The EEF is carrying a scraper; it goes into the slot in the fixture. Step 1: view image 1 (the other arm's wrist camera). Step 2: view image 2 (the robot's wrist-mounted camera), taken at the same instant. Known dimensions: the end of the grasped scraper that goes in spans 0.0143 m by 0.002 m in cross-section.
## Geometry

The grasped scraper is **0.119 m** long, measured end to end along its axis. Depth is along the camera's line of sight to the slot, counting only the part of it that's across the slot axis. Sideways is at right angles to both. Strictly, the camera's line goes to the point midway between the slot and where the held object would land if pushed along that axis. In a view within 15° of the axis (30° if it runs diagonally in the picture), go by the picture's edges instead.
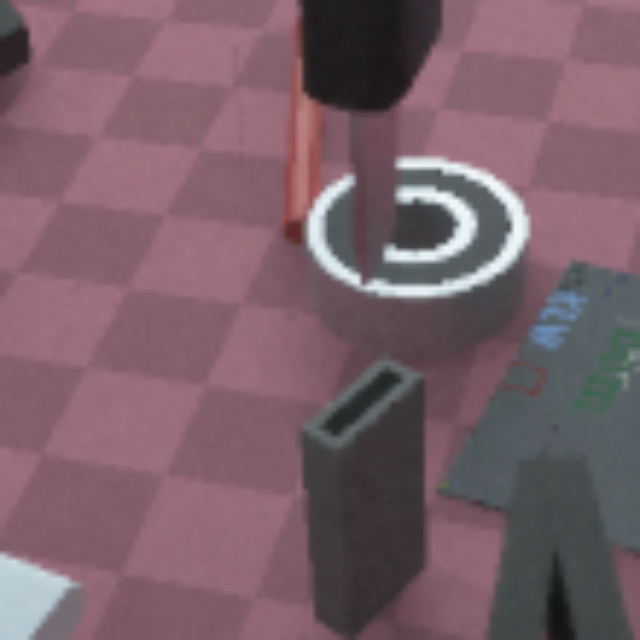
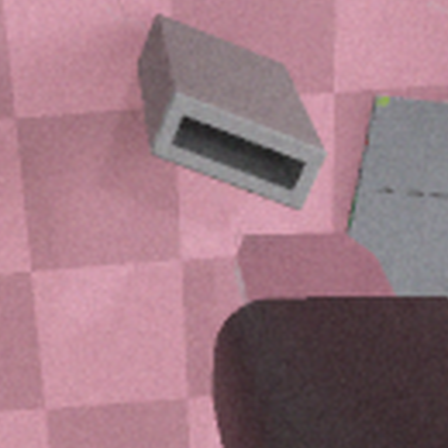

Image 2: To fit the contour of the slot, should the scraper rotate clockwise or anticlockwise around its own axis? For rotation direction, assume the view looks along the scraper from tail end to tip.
clockwise
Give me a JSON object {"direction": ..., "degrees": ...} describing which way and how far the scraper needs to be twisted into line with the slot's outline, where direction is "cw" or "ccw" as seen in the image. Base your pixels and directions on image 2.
{"direction": "cw", "degrees": 21}
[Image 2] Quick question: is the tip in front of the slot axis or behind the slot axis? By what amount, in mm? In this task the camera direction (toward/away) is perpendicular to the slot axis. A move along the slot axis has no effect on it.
3.1 mm behind
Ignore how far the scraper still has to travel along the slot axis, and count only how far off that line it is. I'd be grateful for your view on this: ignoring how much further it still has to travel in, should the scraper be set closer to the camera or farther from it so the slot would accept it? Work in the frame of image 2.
closer
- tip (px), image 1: (377, 260)
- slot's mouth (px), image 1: (362, 401)
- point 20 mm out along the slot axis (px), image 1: (357, 298)
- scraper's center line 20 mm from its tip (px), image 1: (375, 143)
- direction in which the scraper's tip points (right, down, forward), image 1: [0.06, 0.76, 0.65]
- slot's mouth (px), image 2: (238, 153)
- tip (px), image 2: (293, 238)
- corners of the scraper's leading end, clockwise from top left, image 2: (243, 234), (344, 232), (343, 241), (243, 243)
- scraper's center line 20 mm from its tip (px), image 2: (323, 310)
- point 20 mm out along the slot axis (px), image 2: (256, 207)
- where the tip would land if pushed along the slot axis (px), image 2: (269, 169)
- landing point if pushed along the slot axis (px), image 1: (382, 387)
